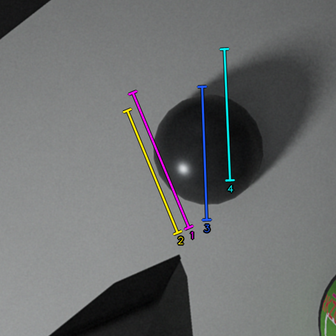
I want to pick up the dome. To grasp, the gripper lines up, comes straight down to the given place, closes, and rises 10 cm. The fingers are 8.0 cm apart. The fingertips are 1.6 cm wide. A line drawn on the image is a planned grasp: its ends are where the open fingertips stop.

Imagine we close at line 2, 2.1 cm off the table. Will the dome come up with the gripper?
No.
